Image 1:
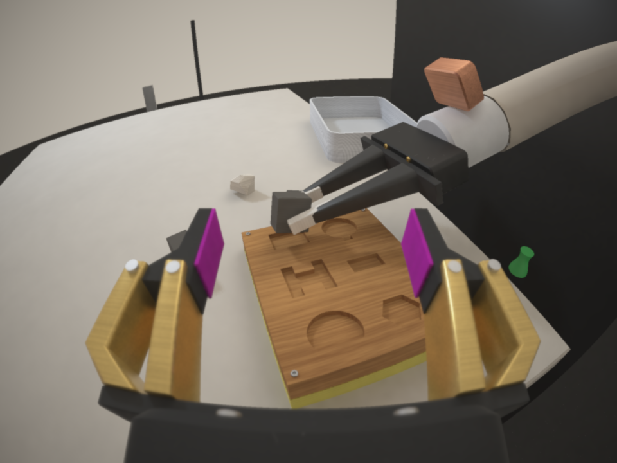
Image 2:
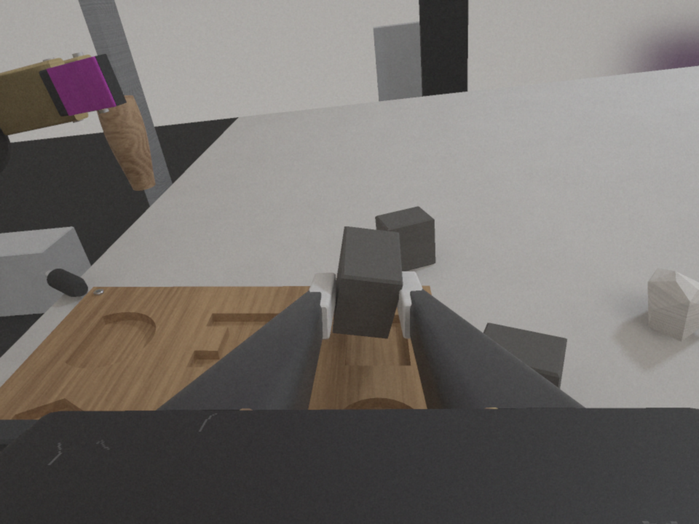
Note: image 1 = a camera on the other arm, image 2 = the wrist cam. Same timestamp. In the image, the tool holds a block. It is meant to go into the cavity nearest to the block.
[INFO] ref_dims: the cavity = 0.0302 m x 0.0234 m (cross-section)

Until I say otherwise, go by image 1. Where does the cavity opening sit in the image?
[288, 238]
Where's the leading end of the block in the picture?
[288, 228]
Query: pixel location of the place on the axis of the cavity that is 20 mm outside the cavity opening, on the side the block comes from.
[286, 217]
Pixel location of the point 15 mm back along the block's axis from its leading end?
[290, 210]
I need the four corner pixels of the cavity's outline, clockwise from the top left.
[268, 234], [301, 227], [310, 241], [274, 250]
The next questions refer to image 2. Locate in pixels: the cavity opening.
[377, 338]
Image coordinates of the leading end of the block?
[360, 309]
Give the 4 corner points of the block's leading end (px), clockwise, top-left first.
[337, 283], [383, 288], [385, 338], [334, 332]
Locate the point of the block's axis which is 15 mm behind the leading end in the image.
[366, 280]
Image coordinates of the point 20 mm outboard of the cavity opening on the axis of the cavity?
[377, 294]
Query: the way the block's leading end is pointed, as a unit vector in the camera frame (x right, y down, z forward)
[-0.13, 0.74, 0.66]
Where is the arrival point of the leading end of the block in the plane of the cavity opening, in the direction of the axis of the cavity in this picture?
[360, 337]
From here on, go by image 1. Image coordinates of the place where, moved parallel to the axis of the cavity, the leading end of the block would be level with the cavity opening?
[290, 242]
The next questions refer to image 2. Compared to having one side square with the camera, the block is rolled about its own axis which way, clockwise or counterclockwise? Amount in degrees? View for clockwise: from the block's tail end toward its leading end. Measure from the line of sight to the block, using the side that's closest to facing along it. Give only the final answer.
counterclockwise, 8°
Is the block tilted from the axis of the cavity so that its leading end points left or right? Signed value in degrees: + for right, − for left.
-9
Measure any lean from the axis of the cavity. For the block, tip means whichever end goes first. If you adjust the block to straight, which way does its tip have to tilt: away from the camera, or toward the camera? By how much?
Toward the camera, 12 degrees
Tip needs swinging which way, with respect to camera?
Toward the camera.
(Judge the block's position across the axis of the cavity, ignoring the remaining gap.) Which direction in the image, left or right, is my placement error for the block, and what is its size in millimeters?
Left, 6.2 mm
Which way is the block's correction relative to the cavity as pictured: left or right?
Right
